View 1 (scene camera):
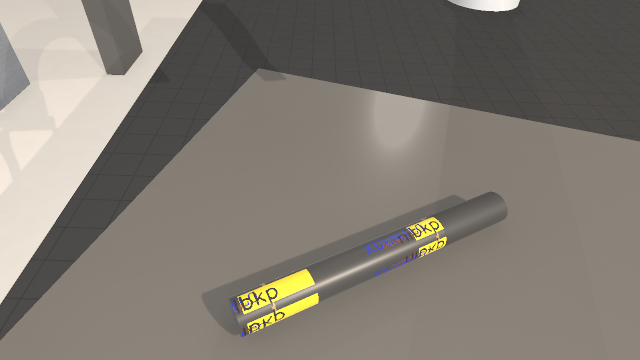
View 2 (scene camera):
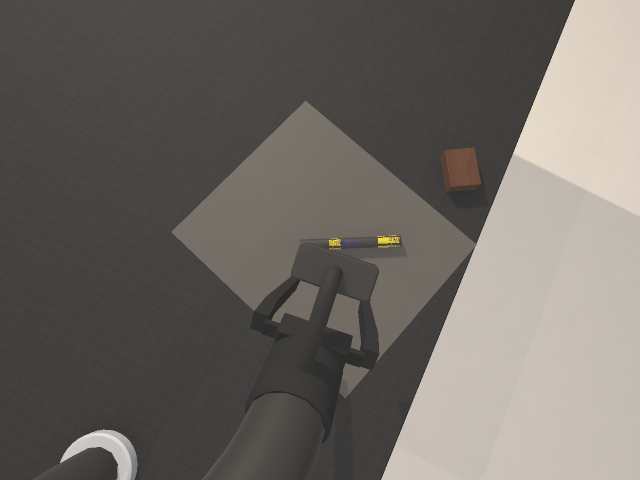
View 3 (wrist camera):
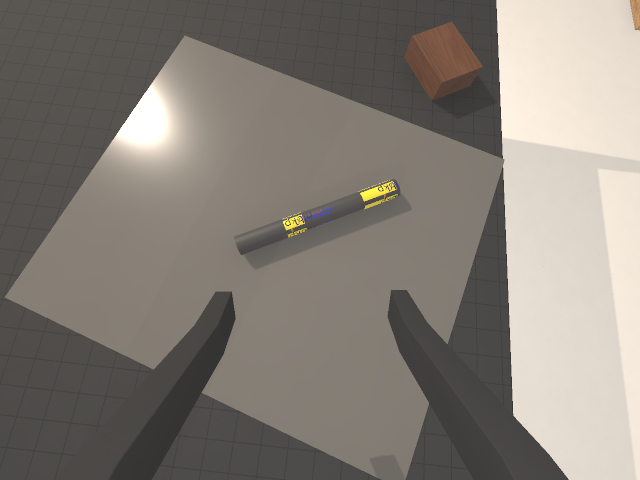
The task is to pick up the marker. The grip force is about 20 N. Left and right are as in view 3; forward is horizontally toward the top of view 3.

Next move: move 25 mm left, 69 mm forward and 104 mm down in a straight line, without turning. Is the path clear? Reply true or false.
false
